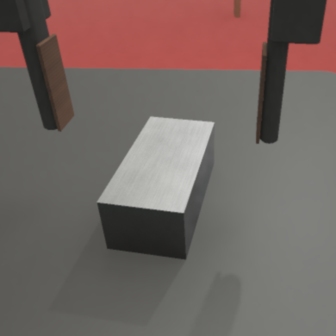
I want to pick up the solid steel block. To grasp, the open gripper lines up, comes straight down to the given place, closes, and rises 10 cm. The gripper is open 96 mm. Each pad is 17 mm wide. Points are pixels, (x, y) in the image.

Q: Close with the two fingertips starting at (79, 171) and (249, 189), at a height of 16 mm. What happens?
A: It's held firmly, and lifts cleanly.
